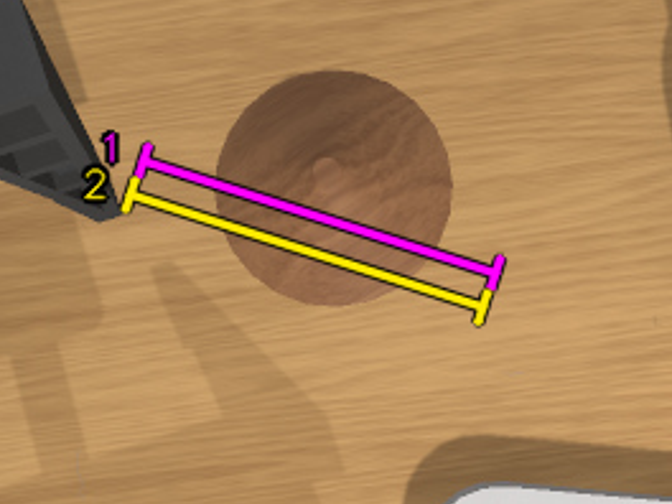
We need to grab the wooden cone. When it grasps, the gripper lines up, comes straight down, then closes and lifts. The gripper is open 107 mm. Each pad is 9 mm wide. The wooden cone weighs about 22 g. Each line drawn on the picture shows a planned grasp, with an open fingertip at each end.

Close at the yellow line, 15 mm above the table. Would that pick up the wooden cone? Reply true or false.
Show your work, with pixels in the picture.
Open fingertips: (130, 194) and (482, 307)
Way in: clear.
Between the pads: nothing. They close 2 mm short of it.
Answer: false
